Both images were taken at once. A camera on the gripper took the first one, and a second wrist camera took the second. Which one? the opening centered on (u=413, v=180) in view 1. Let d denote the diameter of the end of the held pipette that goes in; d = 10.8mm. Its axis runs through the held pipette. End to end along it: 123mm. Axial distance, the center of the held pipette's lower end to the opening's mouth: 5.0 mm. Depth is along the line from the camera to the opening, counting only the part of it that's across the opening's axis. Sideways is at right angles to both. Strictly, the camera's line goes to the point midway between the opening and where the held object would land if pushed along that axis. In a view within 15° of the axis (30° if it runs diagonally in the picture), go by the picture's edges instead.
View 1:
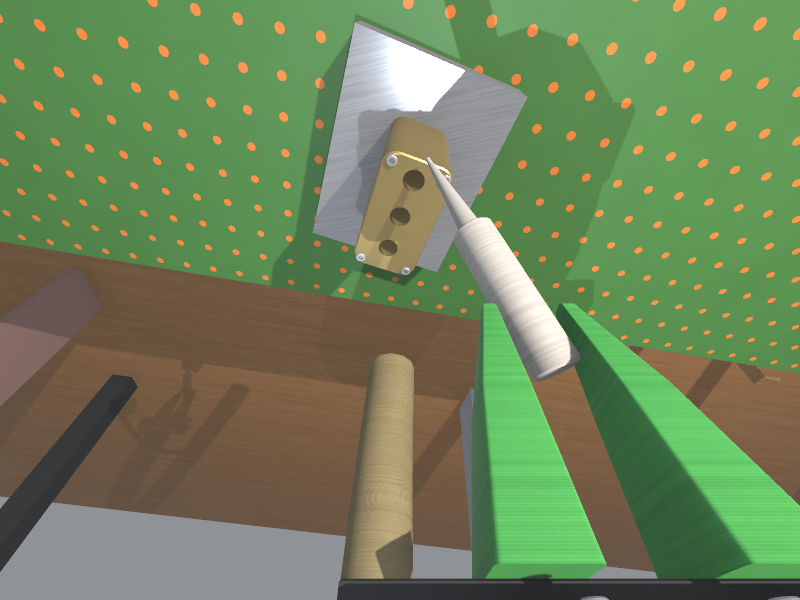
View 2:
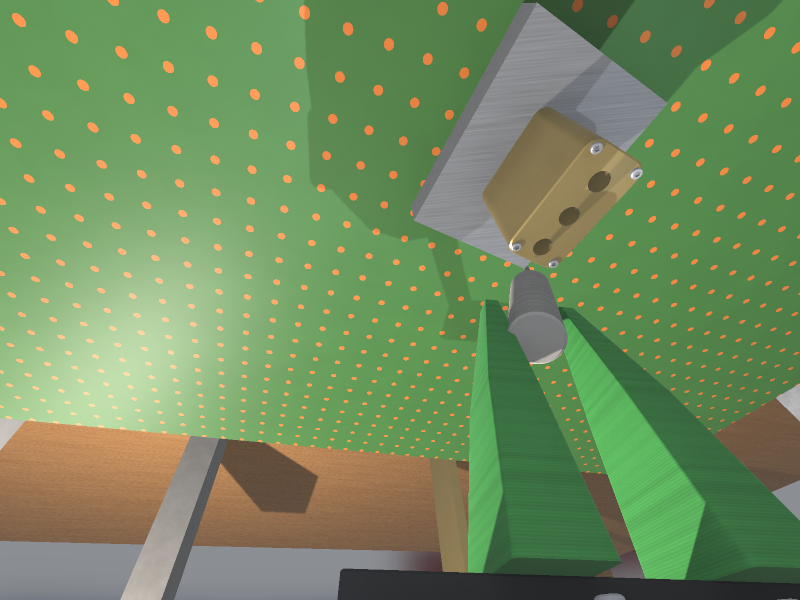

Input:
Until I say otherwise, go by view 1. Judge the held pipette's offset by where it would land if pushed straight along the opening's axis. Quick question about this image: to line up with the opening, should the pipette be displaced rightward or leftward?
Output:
It should be displaced leftward.
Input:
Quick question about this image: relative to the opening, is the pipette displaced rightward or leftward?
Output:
It's displaced rightward.
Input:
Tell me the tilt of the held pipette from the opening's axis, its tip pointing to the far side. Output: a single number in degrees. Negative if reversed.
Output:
-21.4
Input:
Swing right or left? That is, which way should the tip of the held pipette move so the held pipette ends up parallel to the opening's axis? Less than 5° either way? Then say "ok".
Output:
right
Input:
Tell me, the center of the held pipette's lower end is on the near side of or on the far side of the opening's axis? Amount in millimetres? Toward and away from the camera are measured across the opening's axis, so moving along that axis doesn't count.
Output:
near side, 14 mm
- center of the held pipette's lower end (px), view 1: [427, 158]
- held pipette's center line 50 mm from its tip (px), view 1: [469, 227]
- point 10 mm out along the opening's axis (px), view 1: [413, 188]
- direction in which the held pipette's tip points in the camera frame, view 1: [-0.36, -0.82, 0.45]
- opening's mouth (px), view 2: [542, 247]
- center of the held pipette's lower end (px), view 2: [527, 268]
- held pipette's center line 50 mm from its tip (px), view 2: [529, 286]
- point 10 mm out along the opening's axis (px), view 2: [548, 255]
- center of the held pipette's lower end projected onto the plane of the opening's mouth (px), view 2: [524, 263]
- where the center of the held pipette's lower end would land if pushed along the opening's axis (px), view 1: [427, 155]
